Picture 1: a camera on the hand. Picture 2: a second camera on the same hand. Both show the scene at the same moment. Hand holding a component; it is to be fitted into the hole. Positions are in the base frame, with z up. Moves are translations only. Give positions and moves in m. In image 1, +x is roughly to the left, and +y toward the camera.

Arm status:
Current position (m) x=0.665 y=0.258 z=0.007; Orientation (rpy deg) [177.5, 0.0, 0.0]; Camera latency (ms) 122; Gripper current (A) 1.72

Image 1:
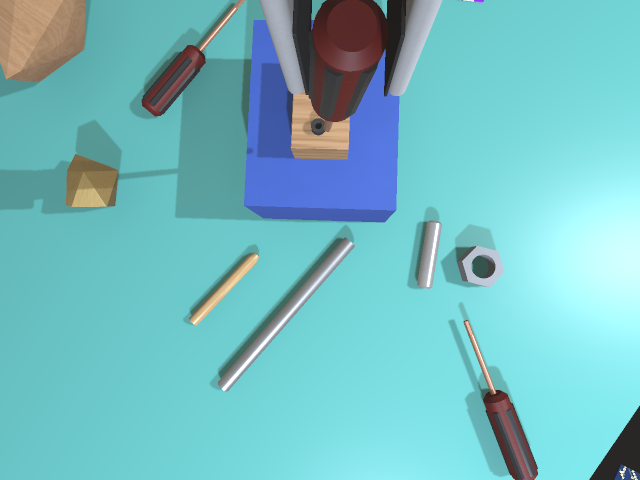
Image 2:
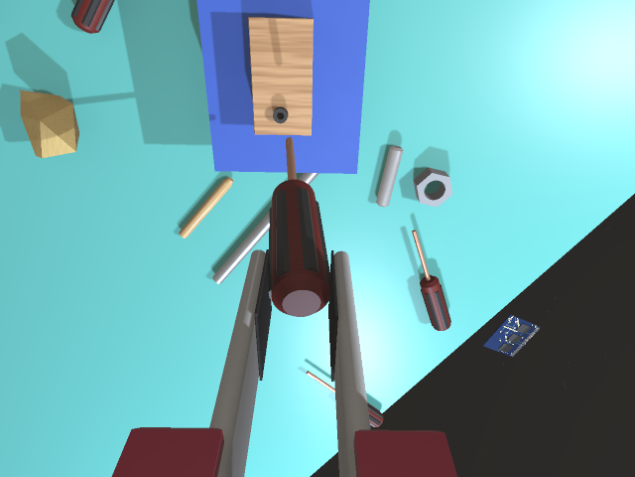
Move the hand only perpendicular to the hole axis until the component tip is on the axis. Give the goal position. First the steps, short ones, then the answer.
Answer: Now at x=0.665 y=0.258 z=0.007
Move by x=0.006 y=-0.008 z=0.000
x: 0.665 + 0.006 = 0.671
y: 0.258 - 0.008 = 0.250
z: 0.007 + 0.000 = 0.007
Answer: x=0.671 y=0.250 z=0.007
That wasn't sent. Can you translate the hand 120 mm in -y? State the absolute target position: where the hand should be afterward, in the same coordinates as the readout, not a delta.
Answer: x=0.665 y=0.138 z=0.007
